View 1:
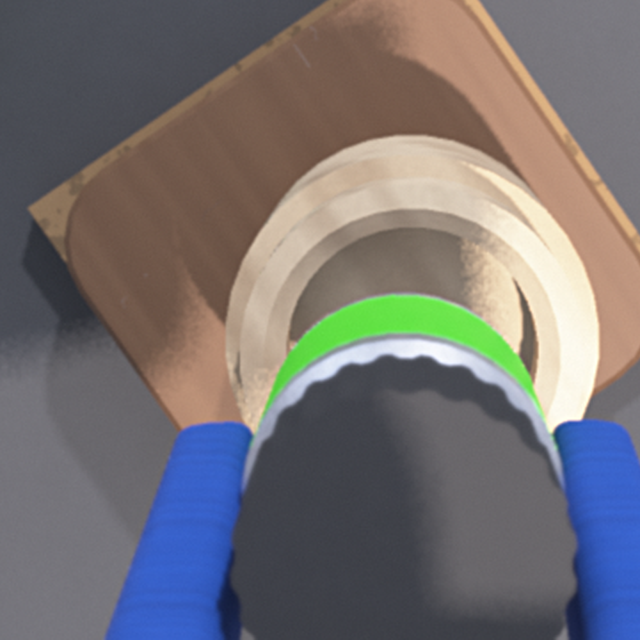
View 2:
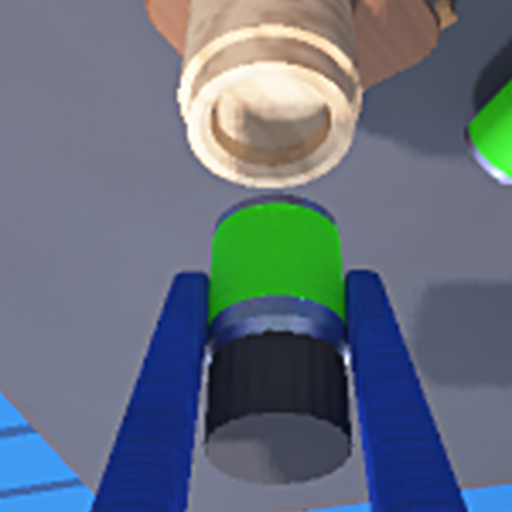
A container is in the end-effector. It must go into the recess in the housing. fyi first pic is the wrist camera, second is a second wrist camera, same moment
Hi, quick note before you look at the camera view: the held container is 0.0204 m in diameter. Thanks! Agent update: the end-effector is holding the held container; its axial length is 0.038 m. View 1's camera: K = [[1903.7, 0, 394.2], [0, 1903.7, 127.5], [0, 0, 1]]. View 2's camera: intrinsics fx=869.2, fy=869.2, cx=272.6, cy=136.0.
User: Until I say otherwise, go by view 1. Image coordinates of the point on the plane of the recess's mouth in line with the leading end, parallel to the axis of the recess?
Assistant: (402, 363)
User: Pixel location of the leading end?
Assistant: (402, 422)
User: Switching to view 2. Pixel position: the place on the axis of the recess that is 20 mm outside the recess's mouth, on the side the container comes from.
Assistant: (270, 208)
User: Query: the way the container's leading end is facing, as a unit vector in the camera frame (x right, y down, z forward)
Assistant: [0.00, -0.68, 0.73]
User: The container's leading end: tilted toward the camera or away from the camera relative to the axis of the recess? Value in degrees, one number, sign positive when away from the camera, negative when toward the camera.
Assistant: -1
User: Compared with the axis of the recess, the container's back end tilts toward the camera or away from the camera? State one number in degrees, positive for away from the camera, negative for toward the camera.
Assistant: 1
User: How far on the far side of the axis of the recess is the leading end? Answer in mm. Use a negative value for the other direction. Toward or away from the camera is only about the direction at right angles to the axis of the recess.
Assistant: -1
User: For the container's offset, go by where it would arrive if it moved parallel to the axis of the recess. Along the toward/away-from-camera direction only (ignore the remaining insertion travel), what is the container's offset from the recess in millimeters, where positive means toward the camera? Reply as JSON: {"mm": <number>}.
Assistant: {"mm": 1}
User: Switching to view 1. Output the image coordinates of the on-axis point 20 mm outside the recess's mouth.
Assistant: (414, 401)
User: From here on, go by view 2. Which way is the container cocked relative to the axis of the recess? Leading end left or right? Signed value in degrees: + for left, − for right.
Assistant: 0
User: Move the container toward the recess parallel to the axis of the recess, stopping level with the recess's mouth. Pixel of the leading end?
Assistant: (275, 126)
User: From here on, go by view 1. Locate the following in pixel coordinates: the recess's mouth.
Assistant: (412, 356)
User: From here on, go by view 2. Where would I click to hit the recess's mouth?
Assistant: (270, 129)
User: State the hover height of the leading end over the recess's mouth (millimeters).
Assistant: 25 mm
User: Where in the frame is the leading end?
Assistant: (276, 228)
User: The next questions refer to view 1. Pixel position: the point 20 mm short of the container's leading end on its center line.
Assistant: (403, 484)
